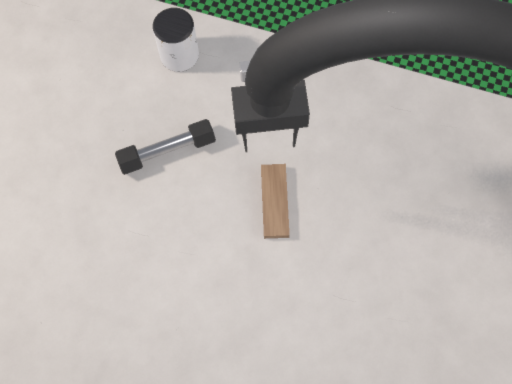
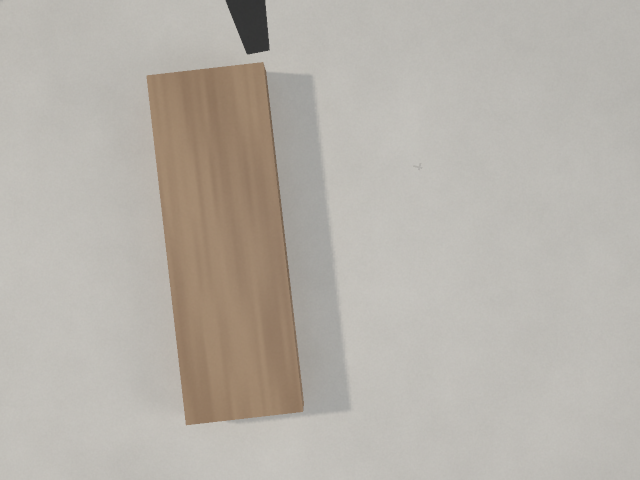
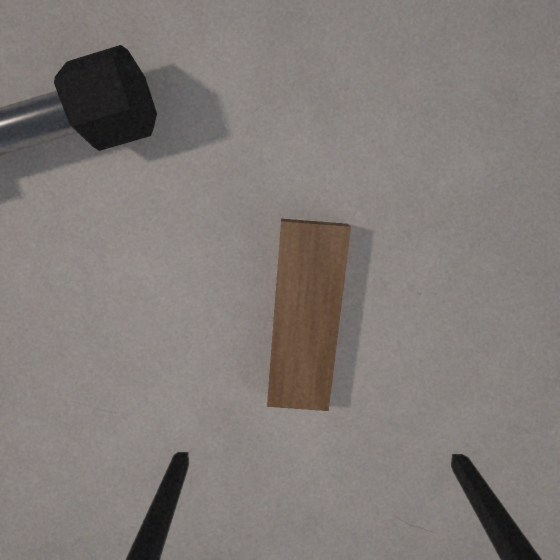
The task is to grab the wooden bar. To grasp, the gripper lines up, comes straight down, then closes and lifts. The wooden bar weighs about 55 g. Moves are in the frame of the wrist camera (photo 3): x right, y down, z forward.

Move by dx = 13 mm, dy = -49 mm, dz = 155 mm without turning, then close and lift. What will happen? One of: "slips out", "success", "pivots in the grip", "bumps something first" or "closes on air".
closes on air
